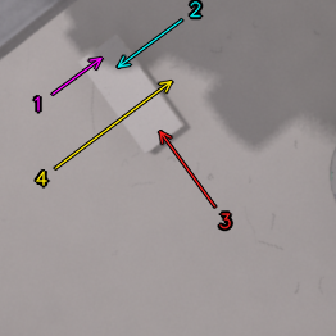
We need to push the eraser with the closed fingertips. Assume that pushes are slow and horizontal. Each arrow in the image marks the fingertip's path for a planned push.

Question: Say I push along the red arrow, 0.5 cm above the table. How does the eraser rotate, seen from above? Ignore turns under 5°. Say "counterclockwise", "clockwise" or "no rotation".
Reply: no rotation
